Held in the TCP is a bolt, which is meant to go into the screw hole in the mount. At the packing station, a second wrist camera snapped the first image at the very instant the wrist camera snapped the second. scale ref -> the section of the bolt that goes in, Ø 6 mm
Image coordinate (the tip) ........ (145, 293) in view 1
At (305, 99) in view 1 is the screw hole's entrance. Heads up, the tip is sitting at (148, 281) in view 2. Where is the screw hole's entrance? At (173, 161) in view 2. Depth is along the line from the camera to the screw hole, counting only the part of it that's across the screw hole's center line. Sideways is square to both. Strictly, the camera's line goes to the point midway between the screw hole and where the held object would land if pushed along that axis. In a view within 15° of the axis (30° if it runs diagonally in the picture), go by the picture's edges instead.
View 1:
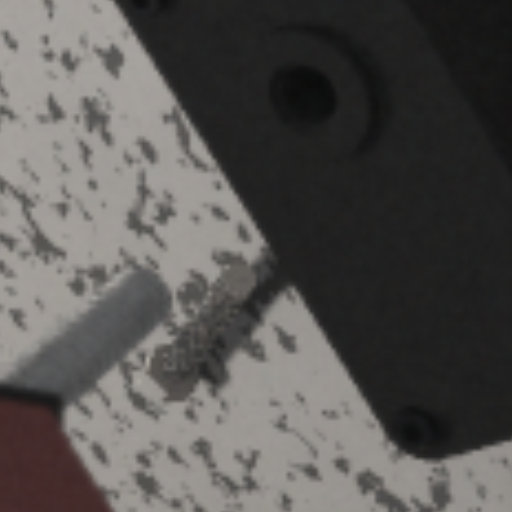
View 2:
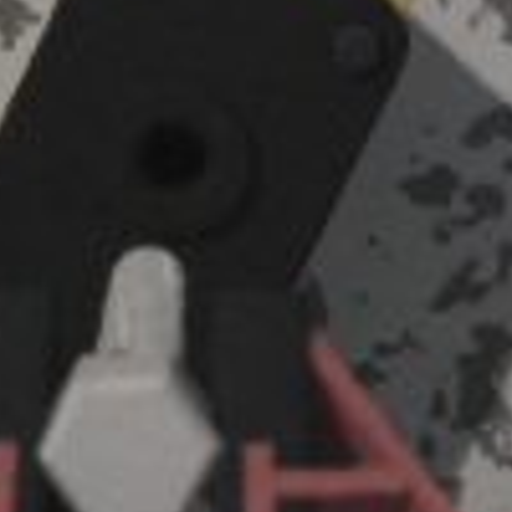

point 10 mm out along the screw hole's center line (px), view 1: (257, 141)
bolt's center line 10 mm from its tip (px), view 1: (81, 349)
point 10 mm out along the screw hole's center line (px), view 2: (168, 180)
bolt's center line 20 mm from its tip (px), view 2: (141, 347)
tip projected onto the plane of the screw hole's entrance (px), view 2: (171, 197)
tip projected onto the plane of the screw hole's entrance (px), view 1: (331, 121)
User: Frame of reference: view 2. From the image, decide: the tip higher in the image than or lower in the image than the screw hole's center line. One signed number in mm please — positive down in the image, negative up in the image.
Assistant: 3.6
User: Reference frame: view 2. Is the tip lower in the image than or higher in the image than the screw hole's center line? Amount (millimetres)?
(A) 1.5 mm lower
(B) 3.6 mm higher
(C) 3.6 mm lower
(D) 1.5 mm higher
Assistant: C
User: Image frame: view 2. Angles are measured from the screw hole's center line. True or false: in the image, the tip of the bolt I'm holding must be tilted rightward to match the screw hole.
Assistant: True
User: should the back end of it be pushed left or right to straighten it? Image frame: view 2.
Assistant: left
